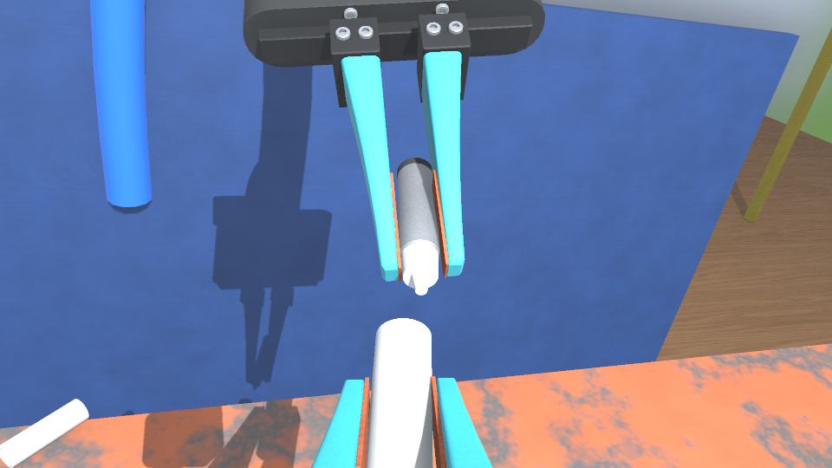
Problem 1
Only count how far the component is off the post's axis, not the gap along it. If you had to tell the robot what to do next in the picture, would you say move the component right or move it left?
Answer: I'd say move it right.
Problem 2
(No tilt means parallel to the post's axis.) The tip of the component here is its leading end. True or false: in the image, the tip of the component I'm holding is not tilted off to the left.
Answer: True
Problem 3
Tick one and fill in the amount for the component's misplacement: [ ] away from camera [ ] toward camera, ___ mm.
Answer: Away from camera, 1.7 mm
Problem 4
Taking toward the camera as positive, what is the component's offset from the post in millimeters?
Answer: -1.7 mm
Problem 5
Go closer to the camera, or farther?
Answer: Closer.
